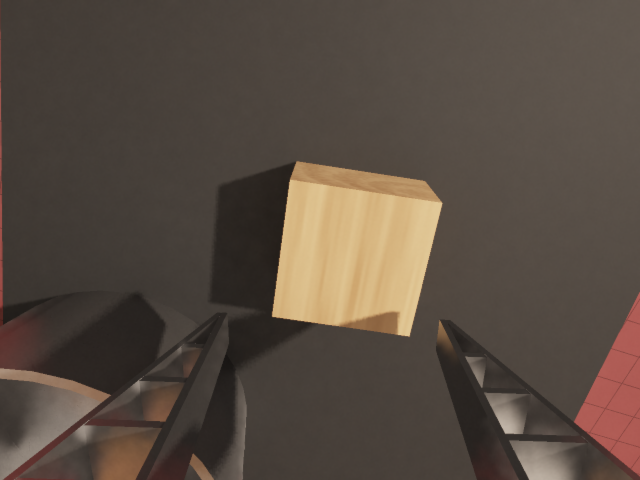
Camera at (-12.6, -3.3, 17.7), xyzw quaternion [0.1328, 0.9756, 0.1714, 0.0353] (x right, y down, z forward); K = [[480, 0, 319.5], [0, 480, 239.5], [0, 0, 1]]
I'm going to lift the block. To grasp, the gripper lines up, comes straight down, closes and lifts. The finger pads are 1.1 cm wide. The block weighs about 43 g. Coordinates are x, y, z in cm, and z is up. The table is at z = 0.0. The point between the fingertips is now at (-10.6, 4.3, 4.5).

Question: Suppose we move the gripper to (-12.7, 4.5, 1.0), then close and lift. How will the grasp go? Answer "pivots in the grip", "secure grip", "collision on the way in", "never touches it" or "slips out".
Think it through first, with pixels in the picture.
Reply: Open fingertips: (302, 271) and (477, 276)
Their height above the table: 1.0 cm
Way in: a finger hits the block at (288, 279).
Answer: collision on the way in
